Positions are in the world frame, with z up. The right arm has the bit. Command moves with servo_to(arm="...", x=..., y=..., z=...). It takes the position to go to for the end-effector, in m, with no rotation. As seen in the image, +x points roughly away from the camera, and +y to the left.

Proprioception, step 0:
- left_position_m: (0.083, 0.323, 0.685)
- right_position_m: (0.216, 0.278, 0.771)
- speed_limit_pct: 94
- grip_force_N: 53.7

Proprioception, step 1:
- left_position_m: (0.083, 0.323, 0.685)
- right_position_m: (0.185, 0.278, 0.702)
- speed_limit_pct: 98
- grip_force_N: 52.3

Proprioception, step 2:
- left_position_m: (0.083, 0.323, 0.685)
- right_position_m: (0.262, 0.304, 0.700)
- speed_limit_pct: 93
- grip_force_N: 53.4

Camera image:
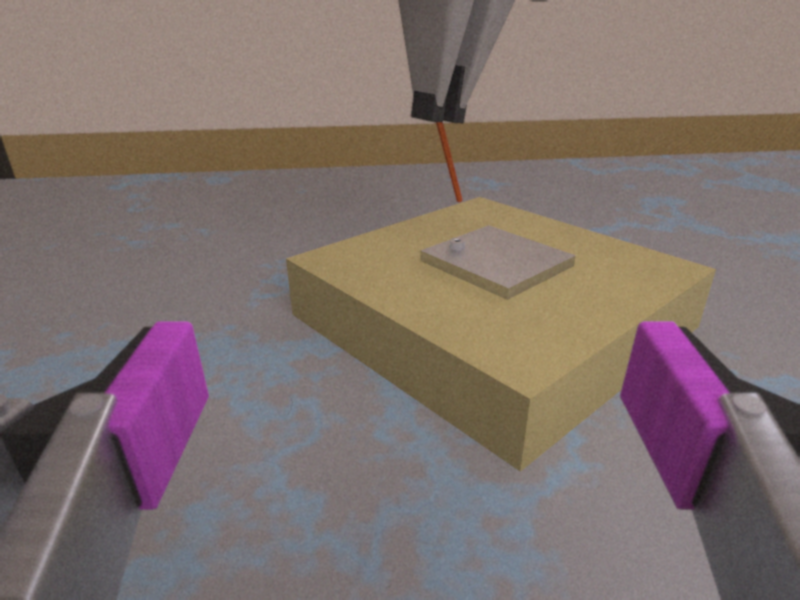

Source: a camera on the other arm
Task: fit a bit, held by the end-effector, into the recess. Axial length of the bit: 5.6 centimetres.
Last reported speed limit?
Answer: 93%
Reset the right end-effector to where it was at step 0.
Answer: servo_to(arm="right", x=0.216, y=0.278, z=0.771)
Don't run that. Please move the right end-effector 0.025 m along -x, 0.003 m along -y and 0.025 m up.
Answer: servo_to(arm="right", x=0.237, y=0.301, z=0.725)
